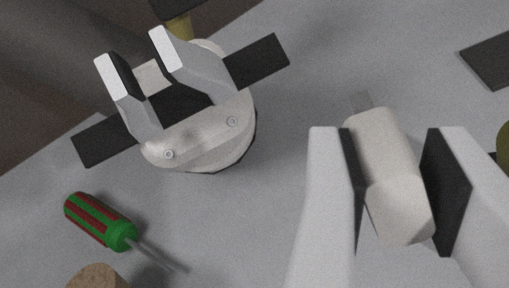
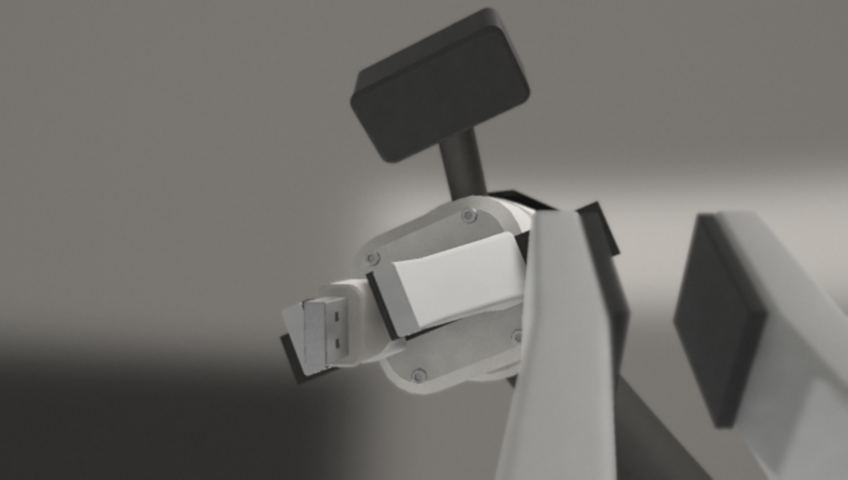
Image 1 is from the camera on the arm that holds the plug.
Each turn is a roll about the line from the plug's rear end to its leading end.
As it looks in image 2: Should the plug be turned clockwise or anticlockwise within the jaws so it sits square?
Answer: anticlockwise
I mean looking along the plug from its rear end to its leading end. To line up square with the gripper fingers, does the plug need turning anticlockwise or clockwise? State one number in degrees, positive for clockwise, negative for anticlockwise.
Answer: 22
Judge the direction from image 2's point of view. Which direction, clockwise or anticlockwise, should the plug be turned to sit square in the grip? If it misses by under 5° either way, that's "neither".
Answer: anticlockwise
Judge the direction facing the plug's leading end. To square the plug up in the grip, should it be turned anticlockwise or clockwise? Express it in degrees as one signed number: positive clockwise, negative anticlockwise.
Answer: -22
